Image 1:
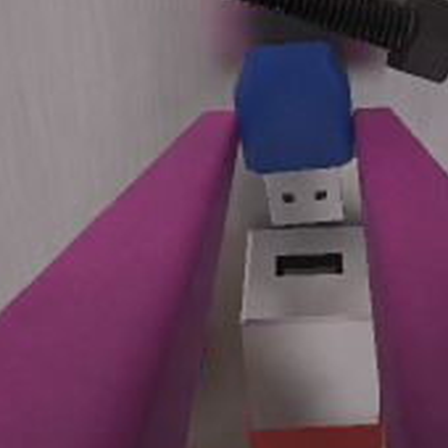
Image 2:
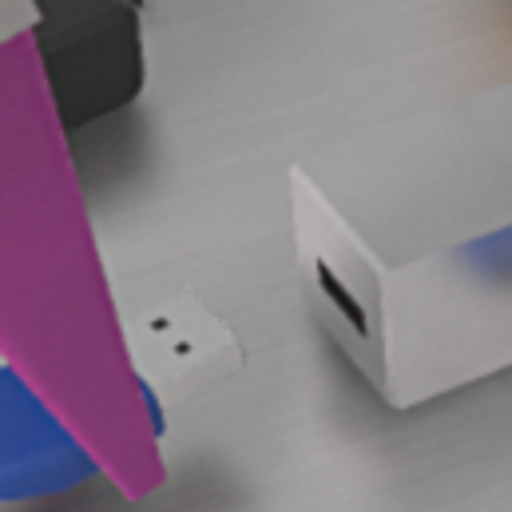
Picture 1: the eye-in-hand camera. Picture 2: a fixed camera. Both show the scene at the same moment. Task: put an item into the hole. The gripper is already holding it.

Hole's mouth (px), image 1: (309, 264)
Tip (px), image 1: (308, 215)
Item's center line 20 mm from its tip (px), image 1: (295, 115)
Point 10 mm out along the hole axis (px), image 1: (308, 226)
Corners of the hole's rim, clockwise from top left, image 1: (275, 255), (342, 252), (343, 273), (275, 276)
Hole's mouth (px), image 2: (342, 297)
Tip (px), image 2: (217, 326)
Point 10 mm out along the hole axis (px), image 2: (265, 327)
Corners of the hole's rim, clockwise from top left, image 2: (317, 254), (364, 311), (367, 341), (319, 285)
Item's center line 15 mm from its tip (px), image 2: (103, 389)
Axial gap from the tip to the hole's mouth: 16 mm
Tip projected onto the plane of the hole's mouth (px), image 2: (339, 279)
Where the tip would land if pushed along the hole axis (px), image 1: (310, 276)

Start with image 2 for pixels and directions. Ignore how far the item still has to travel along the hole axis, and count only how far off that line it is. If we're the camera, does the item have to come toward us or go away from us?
away from us

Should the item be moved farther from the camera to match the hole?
Yes

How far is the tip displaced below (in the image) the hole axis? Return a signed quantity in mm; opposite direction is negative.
-2

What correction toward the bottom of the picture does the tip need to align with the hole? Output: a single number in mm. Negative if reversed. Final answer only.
2

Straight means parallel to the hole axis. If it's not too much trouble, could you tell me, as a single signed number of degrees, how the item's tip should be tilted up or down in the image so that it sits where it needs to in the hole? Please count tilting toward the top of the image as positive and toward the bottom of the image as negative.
-8°
